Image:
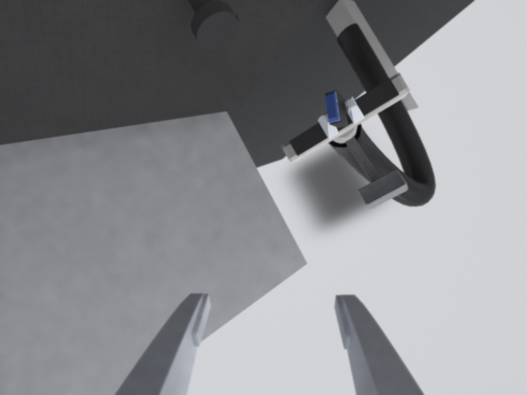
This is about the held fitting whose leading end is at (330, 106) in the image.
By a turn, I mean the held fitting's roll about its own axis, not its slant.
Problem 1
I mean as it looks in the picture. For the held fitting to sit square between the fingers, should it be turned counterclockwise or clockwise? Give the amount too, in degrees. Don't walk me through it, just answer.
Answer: counterclockwise, 22°

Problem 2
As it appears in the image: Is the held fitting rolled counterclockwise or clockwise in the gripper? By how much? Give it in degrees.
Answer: clockwise, 22°

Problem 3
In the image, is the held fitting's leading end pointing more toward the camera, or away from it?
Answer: toward
